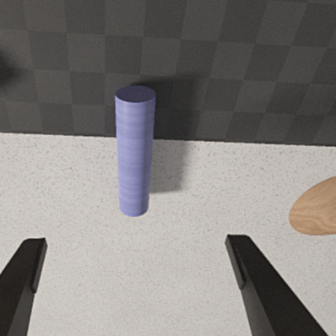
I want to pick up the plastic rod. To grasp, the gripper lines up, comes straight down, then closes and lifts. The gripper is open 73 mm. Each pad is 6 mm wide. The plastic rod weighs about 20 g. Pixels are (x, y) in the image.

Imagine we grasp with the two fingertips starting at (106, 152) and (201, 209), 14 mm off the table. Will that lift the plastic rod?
No
